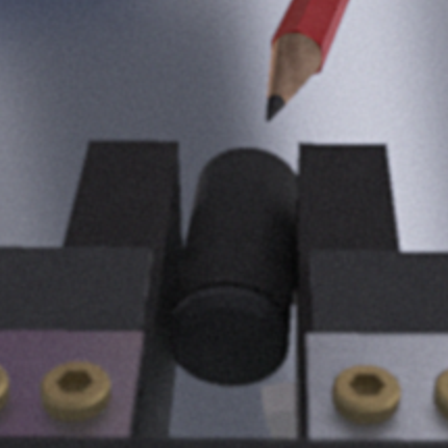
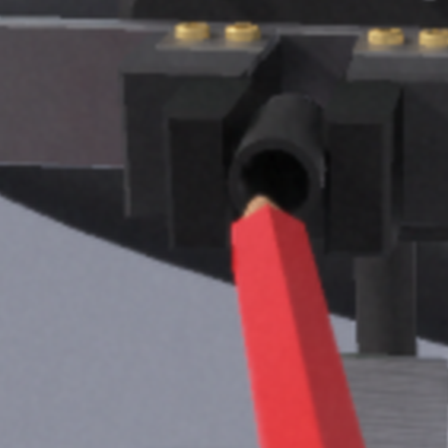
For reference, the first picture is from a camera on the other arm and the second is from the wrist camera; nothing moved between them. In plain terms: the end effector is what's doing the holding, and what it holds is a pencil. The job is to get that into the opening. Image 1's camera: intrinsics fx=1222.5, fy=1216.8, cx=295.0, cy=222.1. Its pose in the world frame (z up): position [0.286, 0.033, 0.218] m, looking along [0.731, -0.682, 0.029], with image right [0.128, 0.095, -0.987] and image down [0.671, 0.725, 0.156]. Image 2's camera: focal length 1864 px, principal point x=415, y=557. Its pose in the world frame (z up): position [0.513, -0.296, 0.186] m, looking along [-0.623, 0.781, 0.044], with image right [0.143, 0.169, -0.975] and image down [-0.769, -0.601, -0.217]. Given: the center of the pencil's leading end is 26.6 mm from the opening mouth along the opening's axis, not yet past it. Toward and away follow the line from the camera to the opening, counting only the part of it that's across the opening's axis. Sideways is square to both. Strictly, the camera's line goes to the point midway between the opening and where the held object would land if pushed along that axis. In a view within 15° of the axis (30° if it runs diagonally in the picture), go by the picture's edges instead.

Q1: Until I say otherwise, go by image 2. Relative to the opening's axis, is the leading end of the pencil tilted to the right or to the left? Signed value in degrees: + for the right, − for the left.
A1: -8
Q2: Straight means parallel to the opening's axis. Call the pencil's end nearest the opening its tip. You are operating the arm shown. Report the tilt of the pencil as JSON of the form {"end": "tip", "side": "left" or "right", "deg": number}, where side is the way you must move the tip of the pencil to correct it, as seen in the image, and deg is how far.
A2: {"end": "tip", "side": "right", "deg": 8}
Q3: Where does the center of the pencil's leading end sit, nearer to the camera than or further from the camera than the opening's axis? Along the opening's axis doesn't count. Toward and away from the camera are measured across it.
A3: nearer
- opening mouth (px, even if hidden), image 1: x=248, y=191
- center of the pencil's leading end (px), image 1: x=268, y=119
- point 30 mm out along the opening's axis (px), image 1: x=265, y=73
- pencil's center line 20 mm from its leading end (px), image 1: x=296, y=55
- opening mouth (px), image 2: x=274, y=184
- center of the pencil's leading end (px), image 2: x=258, y=197
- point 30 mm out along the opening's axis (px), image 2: x=251, y=248
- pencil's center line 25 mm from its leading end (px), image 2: x=271, y=258
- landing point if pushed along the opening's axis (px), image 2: x=278, y=144
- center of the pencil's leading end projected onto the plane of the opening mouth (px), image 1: x=254, y=228
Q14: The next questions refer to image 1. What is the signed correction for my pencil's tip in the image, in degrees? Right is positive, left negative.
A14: 9°
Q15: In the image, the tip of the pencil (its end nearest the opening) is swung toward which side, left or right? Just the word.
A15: left
